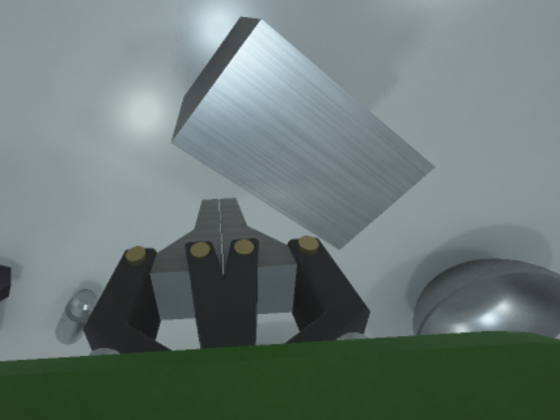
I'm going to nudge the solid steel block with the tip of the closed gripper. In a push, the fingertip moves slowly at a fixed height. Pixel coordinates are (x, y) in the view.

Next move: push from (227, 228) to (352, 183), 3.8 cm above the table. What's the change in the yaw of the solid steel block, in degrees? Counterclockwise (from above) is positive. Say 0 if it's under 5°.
34
